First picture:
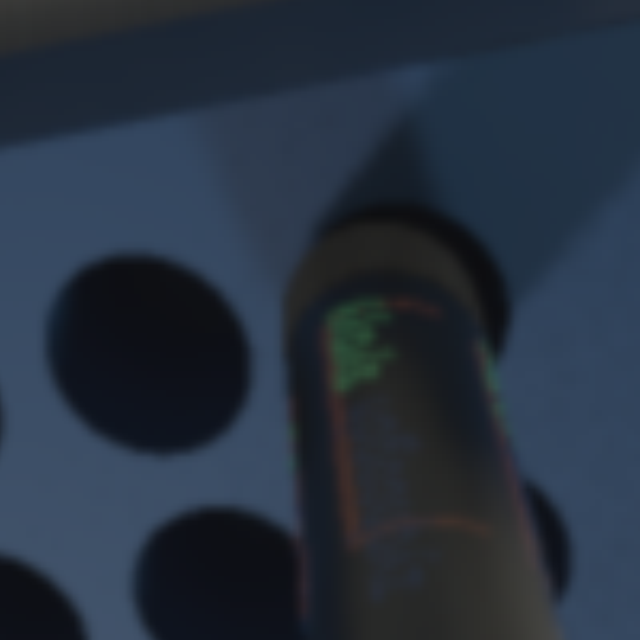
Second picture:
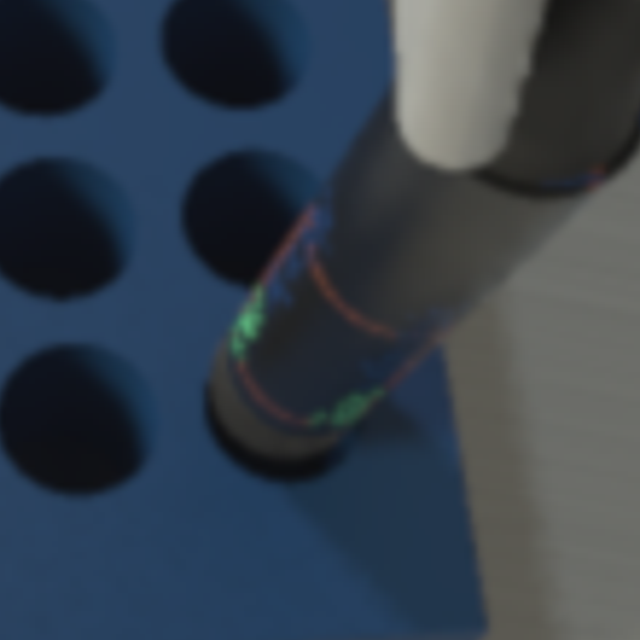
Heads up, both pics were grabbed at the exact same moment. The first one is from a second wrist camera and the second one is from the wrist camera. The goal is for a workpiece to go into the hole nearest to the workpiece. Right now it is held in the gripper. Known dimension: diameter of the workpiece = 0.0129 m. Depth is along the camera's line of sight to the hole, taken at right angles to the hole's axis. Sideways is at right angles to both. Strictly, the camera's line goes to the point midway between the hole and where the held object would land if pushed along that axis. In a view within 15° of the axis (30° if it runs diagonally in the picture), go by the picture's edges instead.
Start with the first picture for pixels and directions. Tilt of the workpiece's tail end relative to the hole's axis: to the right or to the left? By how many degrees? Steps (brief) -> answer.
Leading end at (379, 317)
30 mm back along its center line: (409, 497)
If it were straight, that would be at (313, 504)
The difference has a component of 88.9 px to the right
At about 18.19 px/mm, that's 88.9 / 18.19 = 4.9 mm
Its tail end leans asin(4.9 / 30) = 9° that way, so its leading end points to the left
Final answer: Right, 9°
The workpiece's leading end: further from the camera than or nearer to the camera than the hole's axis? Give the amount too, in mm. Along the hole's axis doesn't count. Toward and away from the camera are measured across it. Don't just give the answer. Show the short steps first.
The first picture: leading end at (379, 317), hole at (405, 308)
The second picture: leading end at (284, 384), hole at (283, 407)
Let g be the gap along the axis, d the offset away from the first picture's camera, and s the offset to the right in the first picture
s ≈ -1.4 mm
In the first picture it looks 1.2 mm out along the axis: 0.36 g + 0.93 d + 0.01 s = 1.2
In the second picture it looks -0.8 mm across the axis (right is positive): -1.0 d - 0.06 s = -0.8
Solving: g = 1.1 mm, d = 0.9 mm
Final answer: Further, 0.9 mm
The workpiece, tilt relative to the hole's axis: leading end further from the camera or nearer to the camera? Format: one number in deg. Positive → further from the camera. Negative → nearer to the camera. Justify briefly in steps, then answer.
Leading end at (379, 317)
30 mm back along its center line: (409, 497)
If it were straight, that would be at (313, 504)
The difference has a component of 38.5 px nearer to the camera
At about 16.35 px/mm, that's 38.5 / 16.35 = 2.4 mm
Its tail end leans asin(2.4 / 30) = 5° that way, so its leading end points further from the camera
Final answer: 5
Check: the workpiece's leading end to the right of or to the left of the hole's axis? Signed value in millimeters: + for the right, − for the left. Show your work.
Leading end at (379, 317), hole at (405, 308)
Gap along the axis ≈ 1.1 mm
Pushed straight in, it lands at (381, 311)
Its miss has a component of 21.8 px to the left
Scale that way ≈ 15.67 px/mm
Offset = 21.8 / 15.67 = 1.4 mm
Final answer: -1.4
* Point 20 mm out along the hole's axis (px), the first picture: (366, 425)
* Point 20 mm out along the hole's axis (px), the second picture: (327, 313)
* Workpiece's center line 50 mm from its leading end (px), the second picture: (411, 232)
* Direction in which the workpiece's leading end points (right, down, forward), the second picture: [-0.12, 0.21, 0.97]
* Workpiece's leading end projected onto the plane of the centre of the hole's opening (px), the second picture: (282, 389)
